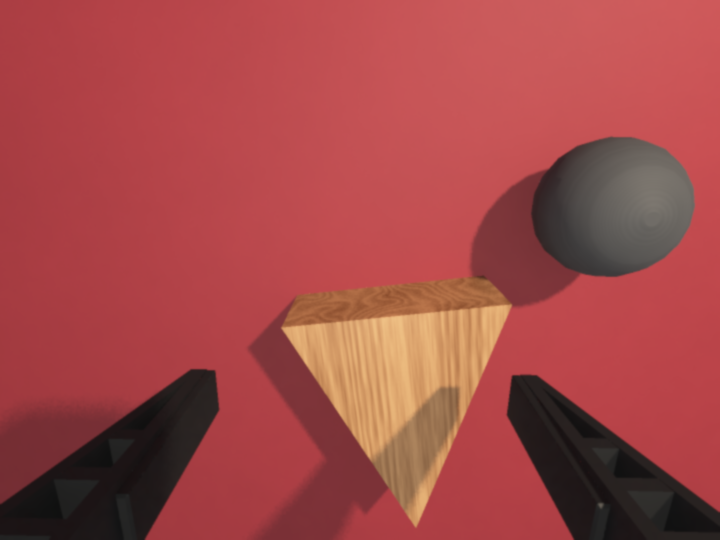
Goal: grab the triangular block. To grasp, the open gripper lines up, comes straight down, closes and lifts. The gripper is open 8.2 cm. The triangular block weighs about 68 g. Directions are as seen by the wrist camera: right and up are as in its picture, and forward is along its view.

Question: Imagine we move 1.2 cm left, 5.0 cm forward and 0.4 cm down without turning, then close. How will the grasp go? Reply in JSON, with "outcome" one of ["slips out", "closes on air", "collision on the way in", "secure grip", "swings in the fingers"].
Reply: {"outcome": "collision on the way in"}

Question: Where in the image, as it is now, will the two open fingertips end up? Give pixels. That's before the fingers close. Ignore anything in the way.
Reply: [232, 361] and [433, 365]

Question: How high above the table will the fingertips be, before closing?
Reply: 1.1 cm
